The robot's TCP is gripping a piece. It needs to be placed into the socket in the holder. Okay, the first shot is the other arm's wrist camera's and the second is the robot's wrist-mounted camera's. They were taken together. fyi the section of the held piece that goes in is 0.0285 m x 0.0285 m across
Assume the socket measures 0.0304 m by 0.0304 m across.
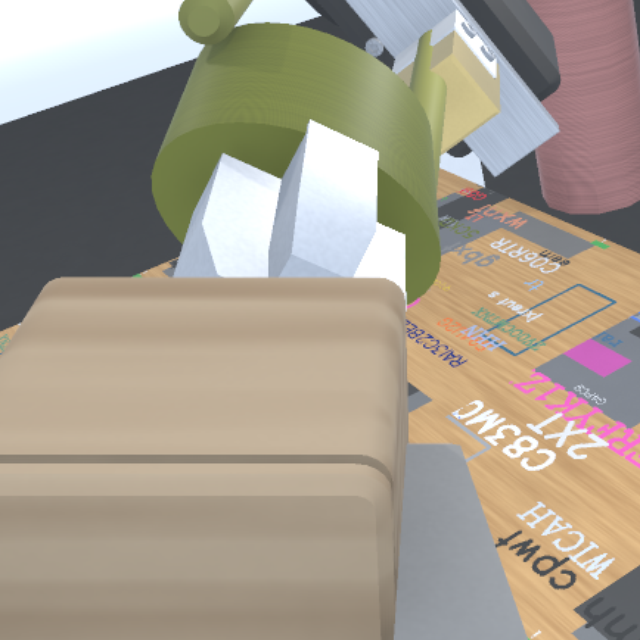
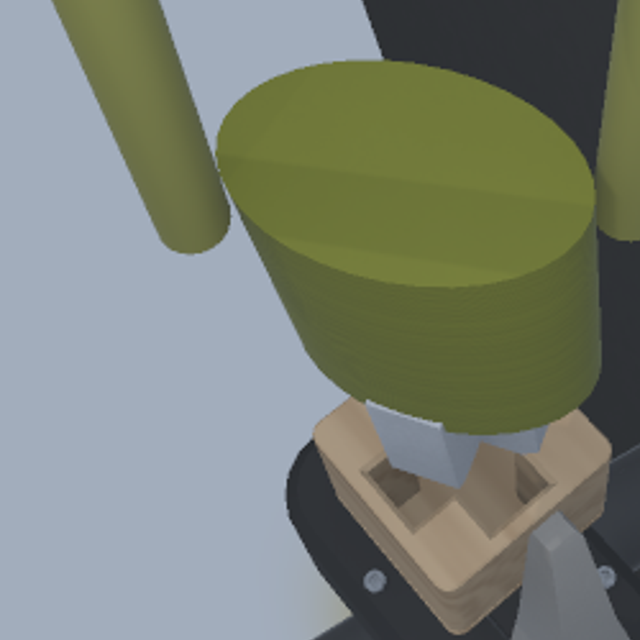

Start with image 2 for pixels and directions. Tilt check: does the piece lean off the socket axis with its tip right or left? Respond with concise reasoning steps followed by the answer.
Tip at [465, 410]
50 mm back along its center line: [423, 252]
If it were straight, that would be at [445, 256]
The difference has a component of 21.7 px left
At about 8.23 px/mm, that's 21.7 / 8.23 = 2.6 mm
Its rear end leans asin(2.6 / 50) = 3° that way, so its tip points right
=> right

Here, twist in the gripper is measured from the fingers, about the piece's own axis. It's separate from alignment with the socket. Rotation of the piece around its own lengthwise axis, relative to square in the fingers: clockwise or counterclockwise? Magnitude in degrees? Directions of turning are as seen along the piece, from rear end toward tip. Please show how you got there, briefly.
Across its tip, its midline runs from [403, 390] to [530, 431]
Square in the fingers, that would run from [398, 415] to [534, 406]
So it's rolled about 23° clockwise
=> clockwise, 23°

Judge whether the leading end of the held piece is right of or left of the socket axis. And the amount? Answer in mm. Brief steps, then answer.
Tip at [465, 410], socket at [461, 440]
Gap along the axis ≈ 18.3 mm
Pushed straight in, it lands at [471, 451]
Its miss has a component of 8.6 px right
Scale that way ≈ 6.0 px/mm
Offset = 8.6 / 6.0 = 1.4 mm
=> right, 1.4 mm

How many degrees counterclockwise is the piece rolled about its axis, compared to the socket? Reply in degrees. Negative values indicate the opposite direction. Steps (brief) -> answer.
Across its tip, its midline runs from [403, 390] to [530, 431]
Matched to the socket, that would run from [423, 364] to [510, 458]
So it's rolled about 29° counterclockwise
=> 29

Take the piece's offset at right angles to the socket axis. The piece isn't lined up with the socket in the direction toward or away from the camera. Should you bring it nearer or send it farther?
Farther

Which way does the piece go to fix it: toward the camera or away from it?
Away from the camera, 2.3 mm.

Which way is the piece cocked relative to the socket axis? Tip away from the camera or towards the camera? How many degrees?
towards, 1°
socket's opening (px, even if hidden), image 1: [238, 422]
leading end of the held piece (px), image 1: [284, 332]
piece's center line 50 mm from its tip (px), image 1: [309, 156]
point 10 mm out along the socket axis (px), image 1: [252, 370]
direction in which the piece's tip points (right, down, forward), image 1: [0.05, 0.51, -0.86]
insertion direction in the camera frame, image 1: [0.00, 0.48, -0.87]
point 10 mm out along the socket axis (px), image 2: [457, 418]
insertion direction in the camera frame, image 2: [0.03, 0.48, 0.87]
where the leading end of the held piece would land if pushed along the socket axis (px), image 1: [262, 422]

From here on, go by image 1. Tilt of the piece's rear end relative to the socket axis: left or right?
left

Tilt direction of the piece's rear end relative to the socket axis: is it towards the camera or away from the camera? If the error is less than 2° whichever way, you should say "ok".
ok

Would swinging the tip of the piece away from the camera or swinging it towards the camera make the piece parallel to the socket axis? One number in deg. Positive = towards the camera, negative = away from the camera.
1

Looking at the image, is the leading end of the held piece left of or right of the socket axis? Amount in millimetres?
right, 2.6 mm

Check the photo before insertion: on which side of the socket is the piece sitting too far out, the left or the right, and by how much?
The right, 2.6 mm
